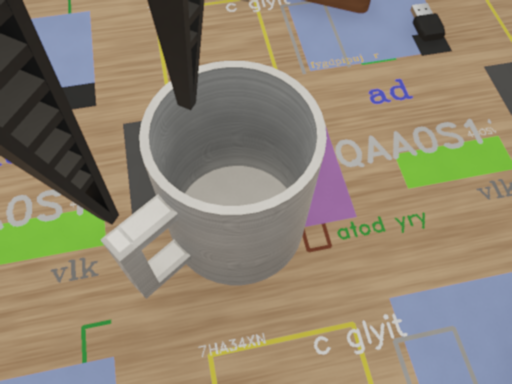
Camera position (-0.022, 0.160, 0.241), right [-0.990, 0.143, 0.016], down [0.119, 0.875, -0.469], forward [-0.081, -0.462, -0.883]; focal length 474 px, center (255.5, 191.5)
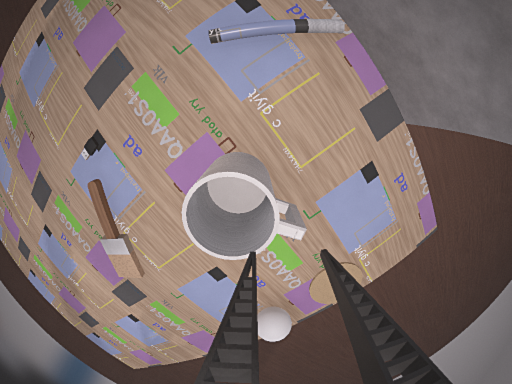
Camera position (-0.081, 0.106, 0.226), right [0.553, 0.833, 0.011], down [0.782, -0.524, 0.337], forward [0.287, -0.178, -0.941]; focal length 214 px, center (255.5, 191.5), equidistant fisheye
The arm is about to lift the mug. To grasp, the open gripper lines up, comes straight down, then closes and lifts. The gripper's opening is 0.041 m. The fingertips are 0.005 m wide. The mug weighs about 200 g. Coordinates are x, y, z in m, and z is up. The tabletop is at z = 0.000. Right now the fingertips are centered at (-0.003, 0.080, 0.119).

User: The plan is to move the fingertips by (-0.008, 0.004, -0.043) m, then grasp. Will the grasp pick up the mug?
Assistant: Yes

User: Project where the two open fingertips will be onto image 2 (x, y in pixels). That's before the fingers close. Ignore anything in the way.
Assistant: (253, 212) and (305, 211)

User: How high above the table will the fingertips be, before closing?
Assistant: 0.076 m
